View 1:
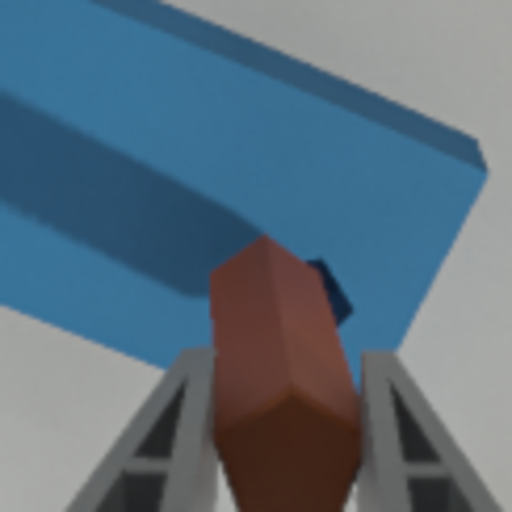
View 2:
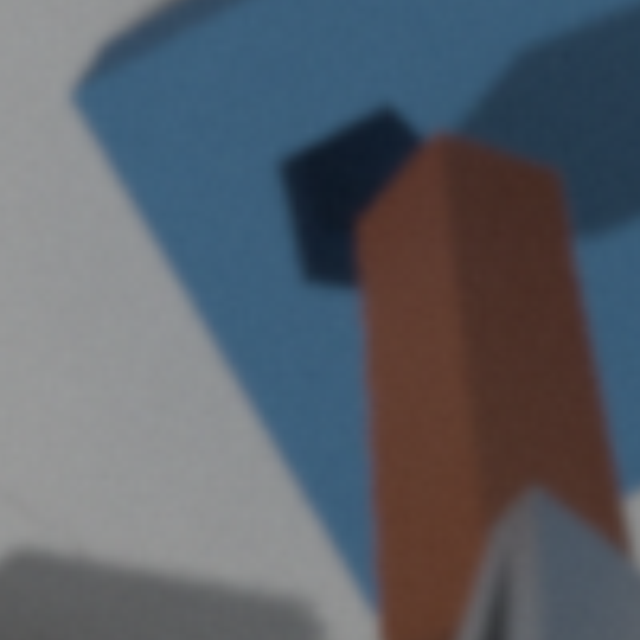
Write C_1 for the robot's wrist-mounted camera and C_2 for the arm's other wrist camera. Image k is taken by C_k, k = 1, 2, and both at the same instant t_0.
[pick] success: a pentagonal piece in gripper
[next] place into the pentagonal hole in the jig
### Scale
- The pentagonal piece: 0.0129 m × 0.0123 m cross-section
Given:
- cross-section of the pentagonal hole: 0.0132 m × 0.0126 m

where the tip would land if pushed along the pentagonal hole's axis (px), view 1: [265, 272]
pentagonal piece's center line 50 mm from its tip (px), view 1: [283, 413]
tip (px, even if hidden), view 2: [466, 224]
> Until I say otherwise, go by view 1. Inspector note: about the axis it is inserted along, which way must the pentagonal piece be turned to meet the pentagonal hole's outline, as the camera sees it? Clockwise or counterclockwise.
clockwise
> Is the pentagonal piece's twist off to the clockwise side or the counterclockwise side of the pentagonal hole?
counterclockwise
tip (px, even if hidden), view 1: [264, 288]
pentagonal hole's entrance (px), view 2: [375, 209]
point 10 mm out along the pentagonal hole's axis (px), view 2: [365, 253]
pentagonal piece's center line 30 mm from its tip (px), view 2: [495, 457]
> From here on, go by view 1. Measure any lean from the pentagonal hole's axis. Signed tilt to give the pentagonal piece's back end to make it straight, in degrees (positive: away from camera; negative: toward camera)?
+9°
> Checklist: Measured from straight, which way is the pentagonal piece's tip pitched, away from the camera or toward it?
The tip is pitched 9° away from the camera.
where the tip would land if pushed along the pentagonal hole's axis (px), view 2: [469, 201]
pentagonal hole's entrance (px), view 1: [299, 305]
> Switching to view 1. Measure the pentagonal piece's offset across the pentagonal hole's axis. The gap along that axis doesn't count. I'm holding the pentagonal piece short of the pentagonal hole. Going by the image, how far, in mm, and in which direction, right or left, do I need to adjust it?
4.4 mm, right
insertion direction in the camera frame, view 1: [0.01, -0.47, 0.88]
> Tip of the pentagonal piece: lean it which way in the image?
Right
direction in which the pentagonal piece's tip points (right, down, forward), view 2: [-0.07, -0.58, 0.81]
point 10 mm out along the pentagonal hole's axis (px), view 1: [299, 337]
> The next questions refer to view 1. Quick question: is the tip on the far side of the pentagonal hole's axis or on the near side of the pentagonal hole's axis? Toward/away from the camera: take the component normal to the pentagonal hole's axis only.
near side
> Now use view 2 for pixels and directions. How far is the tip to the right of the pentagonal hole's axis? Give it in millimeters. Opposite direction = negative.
5.9
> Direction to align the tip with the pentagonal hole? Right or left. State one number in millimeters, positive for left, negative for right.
5.9
